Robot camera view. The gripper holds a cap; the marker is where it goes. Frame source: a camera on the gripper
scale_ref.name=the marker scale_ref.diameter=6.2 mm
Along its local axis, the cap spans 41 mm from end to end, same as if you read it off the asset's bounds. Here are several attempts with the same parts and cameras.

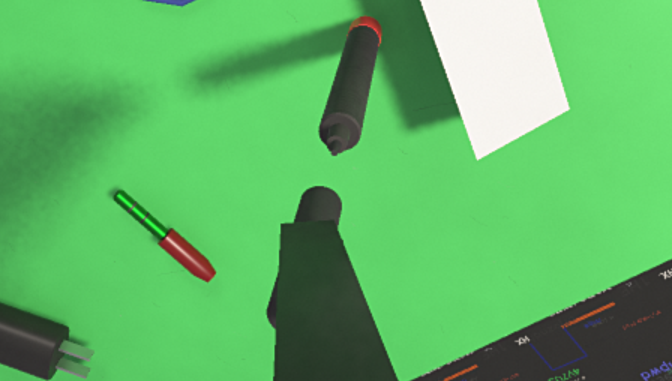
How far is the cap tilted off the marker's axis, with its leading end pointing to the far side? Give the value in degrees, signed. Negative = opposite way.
0

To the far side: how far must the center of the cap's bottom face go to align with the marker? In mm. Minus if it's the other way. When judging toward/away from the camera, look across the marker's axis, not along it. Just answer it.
0.0

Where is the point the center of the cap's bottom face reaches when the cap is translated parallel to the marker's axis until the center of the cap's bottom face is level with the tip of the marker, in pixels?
[334, 153]

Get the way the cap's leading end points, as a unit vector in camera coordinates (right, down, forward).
[0.20, -0.41, 0.89]

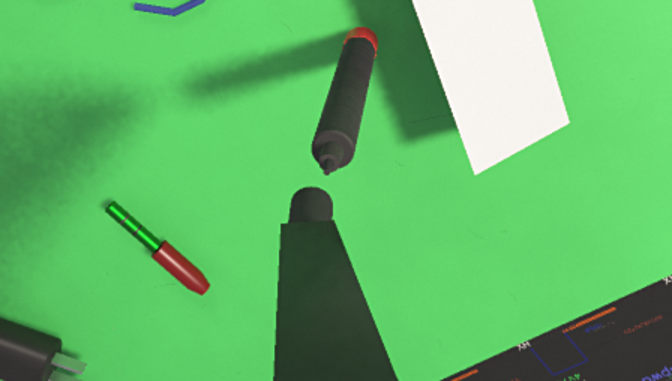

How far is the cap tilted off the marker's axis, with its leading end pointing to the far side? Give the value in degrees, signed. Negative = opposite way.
2

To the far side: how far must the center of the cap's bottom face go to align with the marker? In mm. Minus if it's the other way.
1.2

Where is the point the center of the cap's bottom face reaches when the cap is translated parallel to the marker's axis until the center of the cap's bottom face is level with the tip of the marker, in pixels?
[322, 167]

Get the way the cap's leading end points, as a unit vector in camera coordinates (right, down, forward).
[0.10, -0.41, 0.91]

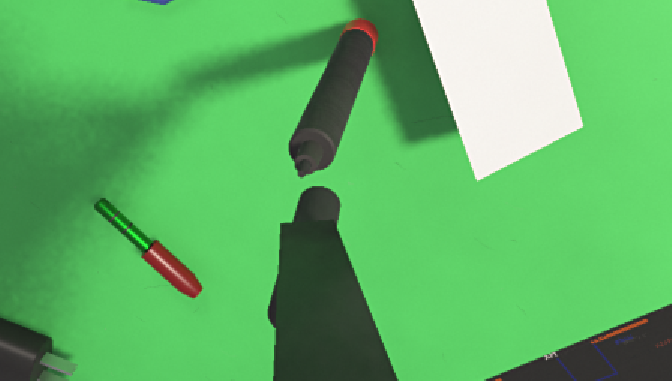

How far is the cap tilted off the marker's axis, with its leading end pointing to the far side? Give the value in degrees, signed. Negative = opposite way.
1

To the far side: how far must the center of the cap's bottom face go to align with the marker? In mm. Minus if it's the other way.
-5.1

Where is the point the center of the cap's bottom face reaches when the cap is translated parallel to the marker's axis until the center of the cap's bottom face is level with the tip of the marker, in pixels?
[320, 201]

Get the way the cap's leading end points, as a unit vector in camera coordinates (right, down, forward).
[0.19, -0.42, 0.89]

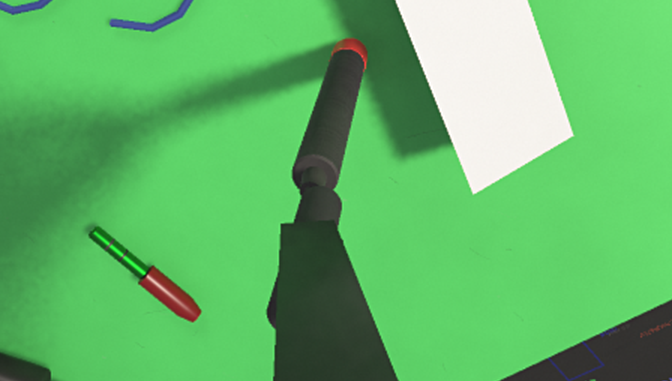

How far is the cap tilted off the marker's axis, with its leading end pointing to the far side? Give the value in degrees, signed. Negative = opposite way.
0

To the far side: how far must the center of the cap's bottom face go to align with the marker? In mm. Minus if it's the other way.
0.8

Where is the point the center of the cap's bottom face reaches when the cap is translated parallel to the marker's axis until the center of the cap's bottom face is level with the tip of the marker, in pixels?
[321, 203]

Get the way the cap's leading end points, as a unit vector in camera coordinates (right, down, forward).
[0.20, -0.41, 0.89]
